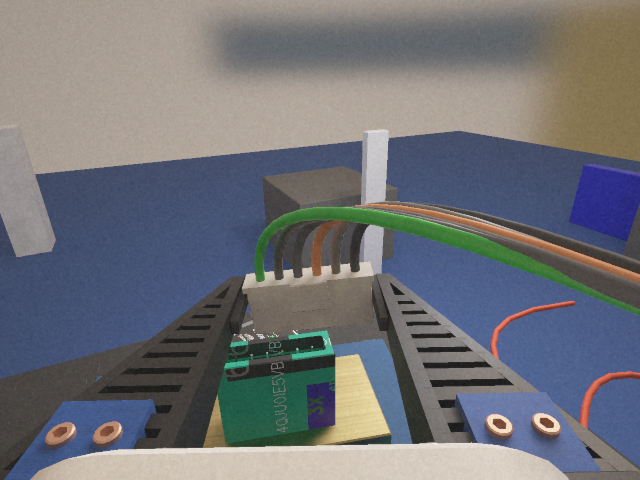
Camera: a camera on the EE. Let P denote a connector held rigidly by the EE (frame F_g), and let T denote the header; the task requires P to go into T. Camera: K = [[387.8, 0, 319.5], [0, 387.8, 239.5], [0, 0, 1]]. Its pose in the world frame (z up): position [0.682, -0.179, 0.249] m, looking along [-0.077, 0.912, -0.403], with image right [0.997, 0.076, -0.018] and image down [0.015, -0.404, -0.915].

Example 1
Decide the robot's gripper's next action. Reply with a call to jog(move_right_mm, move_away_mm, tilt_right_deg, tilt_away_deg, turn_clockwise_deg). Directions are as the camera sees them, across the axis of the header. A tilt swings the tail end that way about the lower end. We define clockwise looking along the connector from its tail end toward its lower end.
jog(-14.9, 16.0, 5, 1, -10)

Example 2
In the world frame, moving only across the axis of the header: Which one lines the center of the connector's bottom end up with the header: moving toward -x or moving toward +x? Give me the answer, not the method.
-x

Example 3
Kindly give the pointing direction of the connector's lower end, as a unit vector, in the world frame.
[0.09, 0.03, -1.00]

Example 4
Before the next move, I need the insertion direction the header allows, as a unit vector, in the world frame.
[0.00, 0.00, -1.00]

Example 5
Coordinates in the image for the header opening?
[274, 348]

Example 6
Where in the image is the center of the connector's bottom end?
[314, 321]

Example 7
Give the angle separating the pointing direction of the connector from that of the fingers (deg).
89°

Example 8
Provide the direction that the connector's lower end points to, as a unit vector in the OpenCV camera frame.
[0.11, 0.90, 0.42]

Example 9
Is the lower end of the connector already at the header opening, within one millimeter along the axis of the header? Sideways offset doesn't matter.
No

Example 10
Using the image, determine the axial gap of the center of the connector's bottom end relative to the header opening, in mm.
23.1 mm

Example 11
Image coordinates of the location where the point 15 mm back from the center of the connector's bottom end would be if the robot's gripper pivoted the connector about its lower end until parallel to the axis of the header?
[313, 282]

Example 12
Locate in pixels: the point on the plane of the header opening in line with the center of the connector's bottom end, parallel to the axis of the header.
[315, 374]
